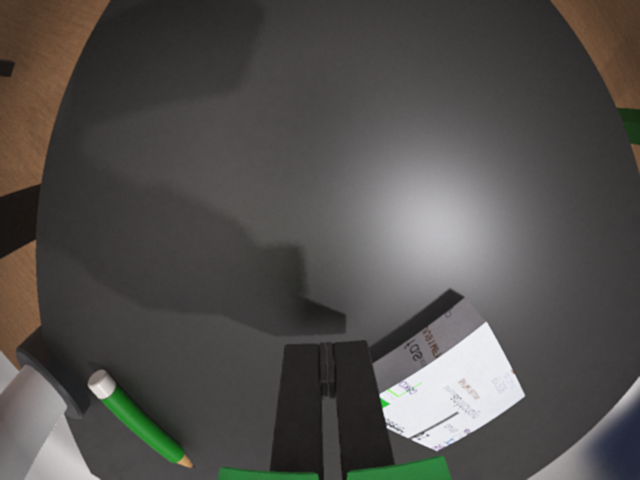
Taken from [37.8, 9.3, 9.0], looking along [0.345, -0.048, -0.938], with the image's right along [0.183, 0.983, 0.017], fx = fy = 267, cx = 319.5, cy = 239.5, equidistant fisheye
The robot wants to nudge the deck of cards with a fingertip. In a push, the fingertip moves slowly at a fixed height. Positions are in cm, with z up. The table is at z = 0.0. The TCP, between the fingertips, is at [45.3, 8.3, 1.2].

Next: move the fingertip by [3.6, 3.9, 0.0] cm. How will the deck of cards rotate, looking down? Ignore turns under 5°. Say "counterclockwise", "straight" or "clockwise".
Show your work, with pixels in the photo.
The push goes from [326, 351] to [418, 385].
In the photo, it goes mostly right.
The center of mass is at [451, 393].
The push's line passes through the center of mass.
Pushing right, through the center of mass, slides it with almost no turn.
Answer: straight

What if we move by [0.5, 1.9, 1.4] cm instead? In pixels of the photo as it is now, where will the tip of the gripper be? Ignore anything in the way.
[381, 378]

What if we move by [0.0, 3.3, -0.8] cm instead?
[403, 323]
